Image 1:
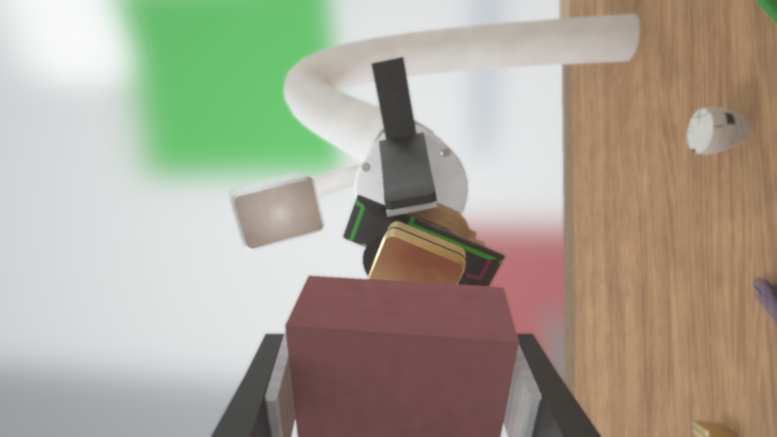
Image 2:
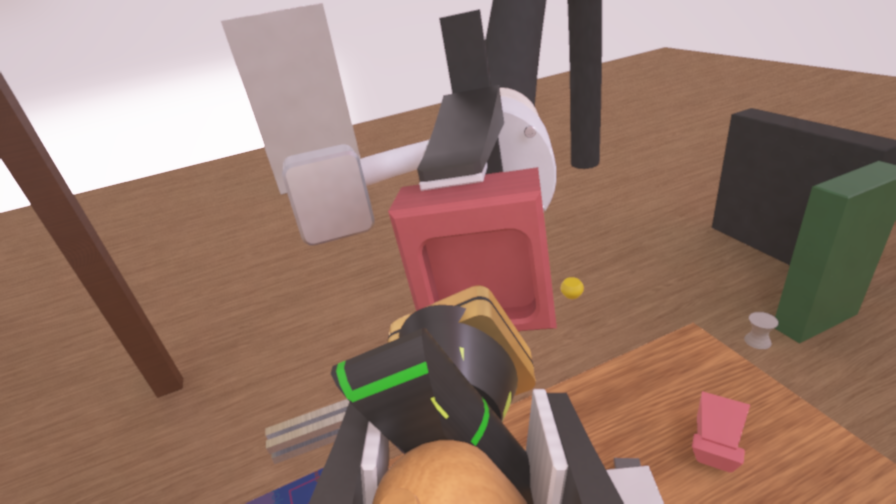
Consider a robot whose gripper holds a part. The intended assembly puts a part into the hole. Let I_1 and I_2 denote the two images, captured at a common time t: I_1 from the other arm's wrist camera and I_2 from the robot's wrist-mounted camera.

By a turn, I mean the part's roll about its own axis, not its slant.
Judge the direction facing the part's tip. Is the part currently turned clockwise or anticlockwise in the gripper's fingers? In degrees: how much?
32° clockwise
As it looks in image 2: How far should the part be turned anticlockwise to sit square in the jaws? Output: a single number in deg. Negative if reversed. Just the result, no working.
-32
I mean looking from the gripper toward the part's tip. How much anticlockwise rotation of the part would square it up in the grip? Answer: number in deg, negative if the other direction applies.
-32
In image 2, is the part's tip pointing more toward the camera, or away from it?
away
